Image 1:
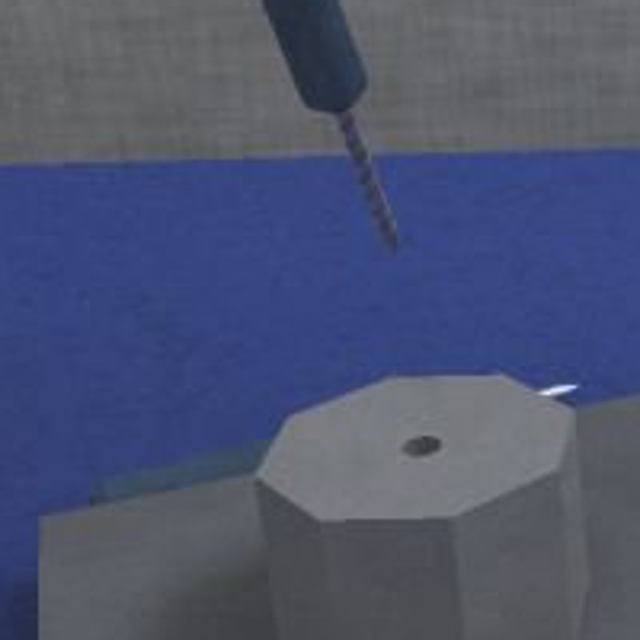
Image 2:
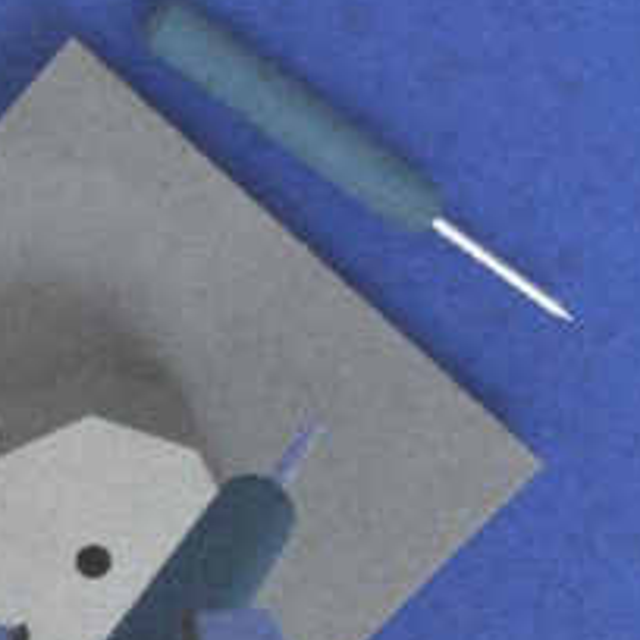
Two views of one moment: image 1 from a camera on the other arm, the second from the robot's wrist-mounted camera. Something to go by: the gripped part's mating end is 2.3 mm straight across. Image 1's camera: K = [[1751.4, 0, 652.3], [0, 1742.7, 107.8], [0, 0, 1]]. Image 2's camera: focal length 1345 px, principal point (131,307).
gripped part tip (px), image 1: (398,254)
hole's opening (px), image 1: (421,446)
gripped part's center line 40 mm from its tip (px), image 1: (311,28)
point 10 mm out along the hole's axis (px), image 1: (413,372)
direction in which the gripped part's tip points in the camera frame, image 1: [0.19, 0.78, 0.60]
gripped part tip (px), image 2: (318,416)
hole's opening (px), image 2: (93,561)
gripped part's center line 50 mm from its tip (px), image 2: (196,600)
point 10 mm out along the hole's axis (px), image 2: (92,593)
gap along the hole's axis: 11 mm
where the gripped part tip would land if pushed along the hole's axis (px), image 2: (306,391)
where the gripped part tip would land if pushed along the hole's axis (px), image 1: (406,326)
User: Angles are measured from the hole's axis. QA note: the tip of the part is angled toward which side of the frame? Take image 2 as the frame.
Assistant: Right
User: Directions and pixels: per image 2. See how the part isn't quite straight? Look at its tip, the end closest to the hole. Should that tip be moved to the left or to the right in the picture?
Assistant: Left
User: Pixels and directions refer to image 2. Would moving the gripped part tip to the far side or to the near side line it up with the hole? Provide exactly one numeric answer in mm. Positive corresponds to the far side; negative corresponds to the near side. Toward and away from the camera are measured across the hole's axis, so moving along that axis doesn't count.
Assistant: 19
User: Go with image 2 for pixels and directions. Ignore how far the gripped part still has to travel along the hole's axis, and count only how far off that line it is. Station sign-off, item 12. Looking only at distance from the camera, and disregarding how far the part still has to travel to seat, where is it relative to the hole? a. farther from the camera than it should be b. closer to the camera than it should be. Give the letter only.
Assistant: b
